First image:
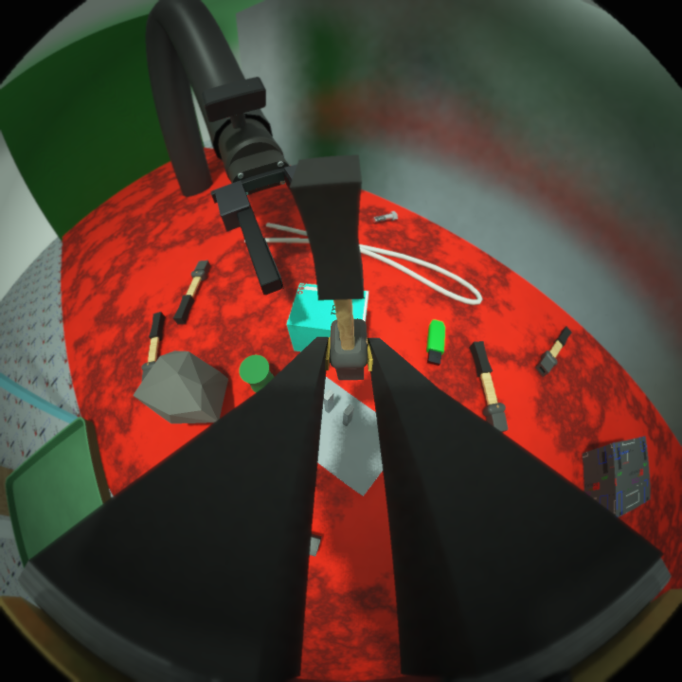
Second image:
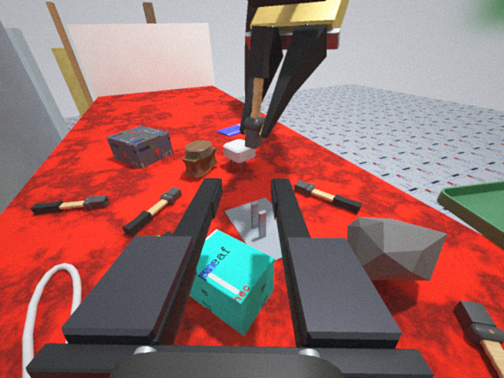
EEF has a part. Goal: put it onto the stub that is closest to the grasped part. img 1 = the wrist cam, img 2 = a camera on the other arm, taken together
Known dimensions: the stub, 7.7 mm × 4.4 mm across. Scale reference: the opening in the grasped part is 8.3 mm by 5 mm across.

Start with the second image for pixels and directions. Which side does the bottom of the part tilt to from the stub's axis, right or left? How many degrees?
Left, 6 degrees

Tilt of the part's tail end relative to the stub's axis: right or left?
Right

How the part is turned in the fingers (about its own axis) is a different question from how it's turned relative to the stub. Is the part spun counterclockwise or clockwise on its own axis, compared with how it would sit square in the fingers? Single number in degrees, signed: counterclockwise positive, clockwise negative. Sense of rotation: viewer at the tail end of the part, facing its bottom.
0

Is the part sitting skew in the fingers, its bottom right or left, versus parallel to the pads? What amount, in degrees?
Left, 5 degrees

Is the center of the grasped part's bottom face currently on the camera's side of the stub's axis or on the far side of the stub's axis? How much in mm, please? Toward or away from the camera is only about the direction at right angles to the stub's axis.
Camera's side, 2 mm

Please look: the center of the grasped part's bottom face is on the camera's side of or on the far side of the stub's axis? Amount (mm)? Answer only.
Camera's side, 2 mm

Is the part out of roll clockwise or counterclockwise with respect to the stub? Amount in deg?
Counterclockwise, 37 degrees

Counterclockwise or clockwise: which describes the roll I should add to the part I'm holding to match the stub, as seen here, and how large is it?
Clockwise, 37°.

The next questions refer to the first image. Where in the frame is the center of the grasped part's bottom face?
(351, 364)

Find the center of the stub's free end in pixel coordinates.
(348, 409)

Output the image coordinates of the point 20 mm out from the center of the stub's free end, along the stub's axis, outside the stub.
(350, 400)

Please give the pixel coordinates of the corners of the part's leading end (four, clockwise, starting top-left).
(338, 350), (363, 349), (364, 380), (338, 380)

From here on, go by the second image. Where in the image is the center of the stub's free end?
(254, 203)

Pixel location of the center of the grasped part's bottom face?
(253, 145)

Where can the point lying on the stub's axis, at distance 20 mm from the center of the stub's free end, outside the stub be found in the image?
(253, 187)

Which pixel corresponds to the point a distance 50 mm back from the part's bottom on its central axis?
(258, 86)

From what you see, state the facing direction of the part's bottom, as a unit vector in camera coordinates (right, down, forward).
[-0.07, 0.84, 0.54]

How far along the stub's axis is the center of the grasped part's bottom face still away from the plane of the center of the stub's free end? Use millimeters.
67 mm

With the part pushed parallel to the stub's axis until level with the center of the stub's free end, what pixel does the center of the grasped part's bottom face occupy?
(255, 204)

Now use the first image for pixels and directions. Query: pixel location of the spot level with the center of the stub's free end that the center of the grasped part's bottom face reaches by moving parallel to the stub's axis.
(346, 407)

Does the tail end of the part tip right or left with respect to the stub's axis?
Left

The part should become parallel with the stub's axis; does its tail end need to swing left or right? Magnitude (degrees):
Right, 5 degrees
